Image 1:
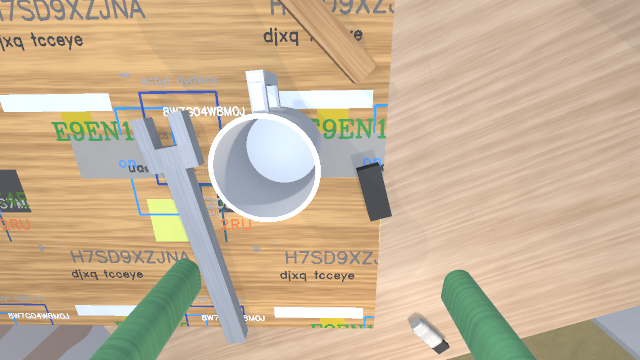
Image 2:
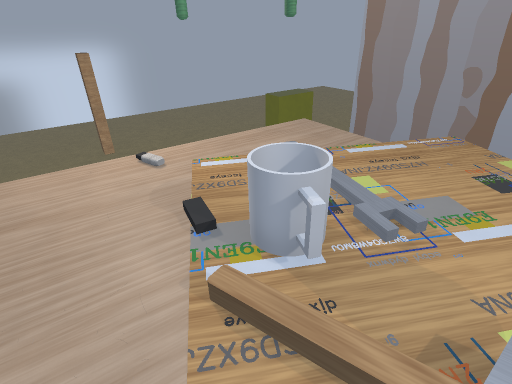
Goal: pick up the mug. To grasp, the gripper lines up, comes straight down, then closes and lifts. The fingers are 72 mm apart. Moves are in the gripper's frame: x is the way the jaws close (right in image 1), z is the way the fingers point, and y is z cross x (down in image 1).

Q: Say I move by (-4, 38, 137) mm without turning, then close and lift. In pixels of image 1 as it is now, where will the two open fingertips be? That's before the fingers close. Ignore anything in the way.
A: (275, 206) and (362, 209)

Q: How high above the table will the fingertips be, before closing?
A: 63 mm

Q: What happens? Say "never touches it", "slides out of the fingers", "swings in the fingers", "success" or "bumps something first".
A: bumps something first
